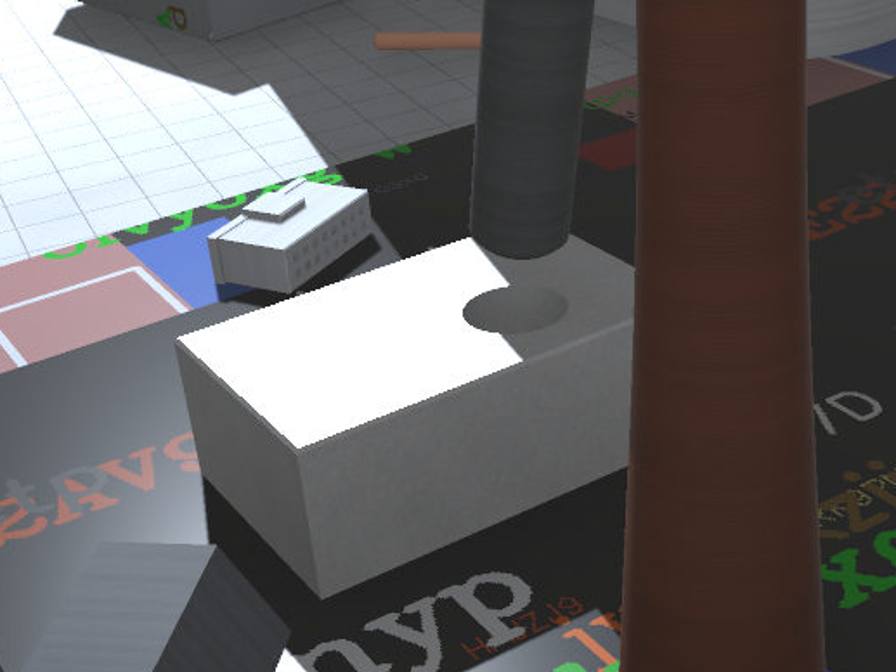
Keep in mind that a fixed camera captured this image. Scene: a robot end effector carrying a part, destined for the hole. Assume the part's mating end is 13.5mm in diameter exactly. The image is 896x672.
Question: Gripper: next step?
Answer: Swing the part's upper end 7.7 deg left and 8.4 deg away from the camera, pivoting on its tip. Shift the part 1.2 mm left and 4.6 mm toward the camera. Then guide it straight in.
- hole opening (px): (515, 308)
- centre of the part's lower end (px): (518, 236)
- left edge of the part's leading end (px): (477, 235)
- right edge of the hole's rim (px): (568, 304)
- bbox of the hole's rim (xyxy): [462, 285, 568, 334]
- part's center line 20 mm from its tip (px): (530, 102)
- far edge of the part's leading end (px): (517, 214)
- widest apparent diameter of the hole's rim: 106 px
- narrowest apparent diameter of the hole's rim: 48 px
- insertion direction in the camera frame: [0.10, 0.85, 0.51]
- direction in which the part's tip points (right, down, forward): [-0.04, 0.77, 0.63]
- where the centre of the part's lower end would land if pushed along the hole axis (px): (522, 292)
